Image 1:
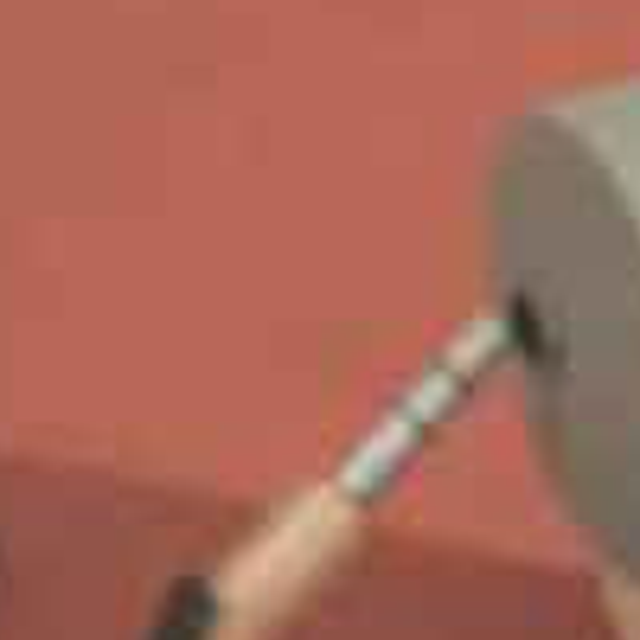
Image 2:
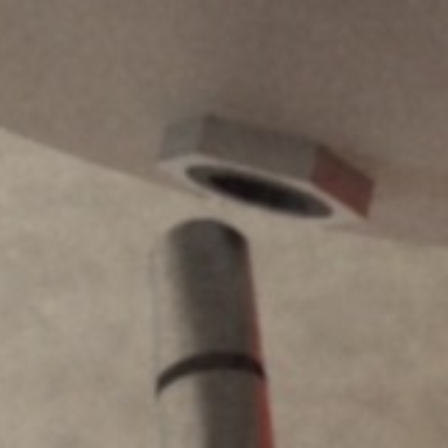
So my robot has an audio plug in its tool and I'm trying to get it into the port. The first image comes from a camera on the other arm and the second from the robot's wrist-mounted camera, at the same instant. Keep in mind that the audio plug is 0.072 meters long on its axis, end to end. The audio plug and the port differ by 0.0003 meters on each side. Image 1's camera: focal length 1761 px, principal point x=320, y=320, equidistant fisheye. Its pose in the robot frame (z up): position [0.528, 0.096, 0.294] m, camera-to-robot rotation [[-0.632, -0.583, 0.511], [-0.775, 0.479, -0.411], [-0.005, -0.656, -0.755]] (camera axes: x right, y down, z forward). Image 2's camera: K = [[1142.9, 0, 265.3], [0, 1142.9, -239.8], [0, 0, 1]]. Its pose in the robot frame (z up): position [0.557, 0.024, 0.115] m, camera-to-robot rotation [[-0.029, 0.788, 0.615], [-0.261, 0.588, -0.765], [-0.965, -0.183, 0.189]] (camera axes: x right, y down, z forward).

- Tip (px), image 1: x=502, y=323
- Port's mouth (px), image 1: x=526, y=327
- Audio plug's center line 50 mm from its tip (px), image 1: x=233, y=618
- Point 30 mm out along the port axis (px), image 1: x=305, y=389
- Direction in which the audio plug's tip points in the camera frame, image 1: [0.67, -0.73, 0.12]
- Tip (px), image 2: x=198, y=238
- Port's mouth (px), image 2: x=258, y=192
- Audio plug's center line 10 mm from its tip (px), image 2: x=212, y=399
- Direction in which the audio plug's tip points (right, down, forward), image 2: [-0.13, -0.56, 0.81]
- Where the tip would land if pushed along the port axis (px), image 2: x=214, y=178
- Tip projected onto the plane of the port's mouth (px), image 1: x=530, y=315
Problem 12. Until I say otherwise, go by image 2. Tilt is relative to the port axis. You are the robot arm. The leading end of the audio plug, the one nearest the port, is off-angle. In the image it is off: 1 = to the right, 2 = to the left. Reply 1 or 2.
2
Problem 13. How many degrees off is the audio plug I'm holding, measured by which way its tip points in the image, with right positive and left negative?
-19°
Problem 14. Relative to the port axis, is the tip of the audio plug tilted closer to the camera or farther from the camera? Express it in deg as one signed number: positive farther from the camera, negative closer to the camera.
+26
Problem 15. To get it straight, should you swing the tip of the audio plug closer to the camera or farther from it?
closer
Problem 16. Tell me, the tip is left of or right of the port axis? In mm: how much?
Left, 3.0 mm
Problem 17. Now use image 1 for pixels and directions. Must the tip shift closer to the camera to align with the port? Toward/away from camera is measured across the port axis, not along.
No
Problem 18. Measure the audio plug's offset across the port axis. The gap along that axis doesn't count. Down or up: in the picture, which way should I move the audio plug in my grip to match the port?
down
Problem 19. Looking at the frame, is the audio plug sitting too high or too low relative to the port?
Too high
